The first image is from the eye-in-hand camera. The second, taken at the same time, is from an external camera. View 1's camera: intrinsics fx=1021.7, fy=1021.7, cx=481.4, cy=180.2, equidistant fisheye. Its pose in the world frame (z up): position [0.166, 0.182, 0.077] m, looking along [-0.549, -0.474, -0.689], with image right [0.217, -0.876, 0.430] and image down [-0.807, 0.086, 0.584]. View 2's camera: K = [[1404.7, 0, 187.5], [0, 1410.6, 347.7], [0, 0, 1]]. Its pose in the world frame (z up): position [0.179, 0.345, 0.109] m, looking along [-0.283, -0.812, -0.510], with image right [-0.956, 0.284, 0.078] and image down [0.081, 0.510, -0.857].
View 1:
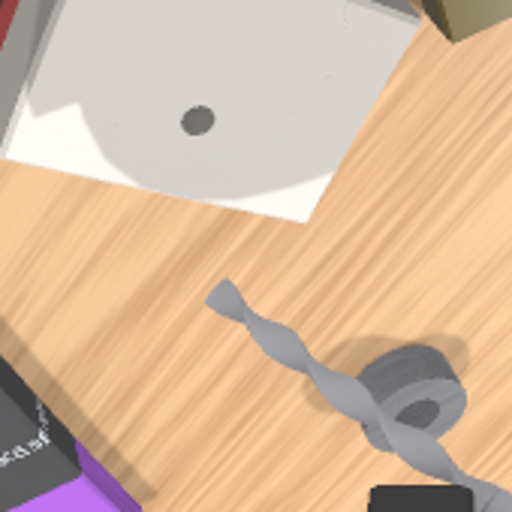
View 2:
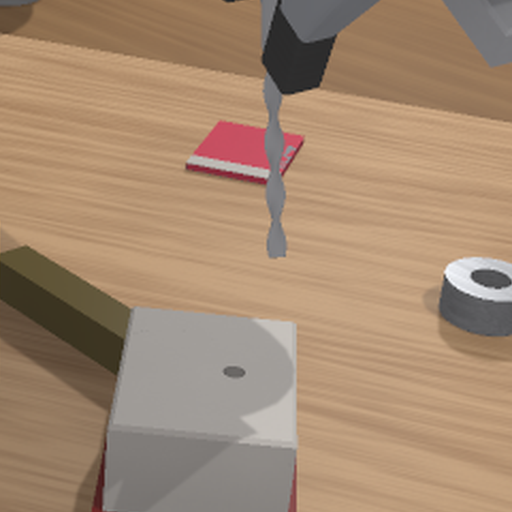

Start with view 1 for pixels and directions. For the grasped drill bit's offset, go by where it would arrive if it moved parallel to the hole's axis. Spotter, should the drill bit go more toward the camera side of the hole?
Yes
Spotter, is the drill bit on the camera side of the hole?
No
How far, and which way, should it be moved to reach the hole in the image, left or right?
4 mm right
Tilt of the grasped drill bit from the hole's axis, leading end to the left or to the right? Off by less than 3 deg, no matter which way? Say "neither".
Left
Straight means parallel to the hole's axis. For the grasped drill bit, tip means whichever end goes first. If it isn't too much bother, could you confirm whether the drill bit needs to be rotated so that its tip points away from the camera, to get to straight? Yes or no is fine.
Yes
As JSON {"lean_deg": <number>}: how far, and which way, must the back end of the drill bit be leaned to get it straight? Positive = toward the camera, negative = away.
{"lean_deg": 14}
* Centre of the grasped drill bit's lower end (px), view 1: x=216, y=291
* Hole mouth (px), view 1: x=198, y=120
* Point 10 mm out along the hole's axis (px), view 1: x=219, y=174
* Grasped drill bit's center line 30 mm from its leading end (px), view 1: x=470, y=487
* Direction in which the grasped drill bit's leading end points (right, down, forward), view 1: [-0.79, -0.50, 0.35]
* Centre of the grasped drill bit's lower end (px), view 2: x=277, y=257
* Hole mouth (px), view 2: x=234, y=372
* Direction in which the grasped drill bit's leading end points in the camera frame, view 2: [0.03, 1.00, 0.04]
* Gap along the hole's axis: 23 mm
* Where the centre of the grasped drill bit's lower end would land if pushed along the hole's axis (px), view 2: x=261, y=380
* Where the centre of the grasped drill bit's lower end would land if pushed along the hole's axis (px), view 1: x=166, y=151
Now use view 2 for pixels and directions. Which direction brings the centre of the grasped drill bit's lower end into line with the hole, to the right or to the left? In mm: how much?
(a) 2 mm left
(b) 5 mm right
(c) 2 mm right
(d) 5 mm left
d
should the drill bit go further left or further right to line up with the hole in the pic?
further left
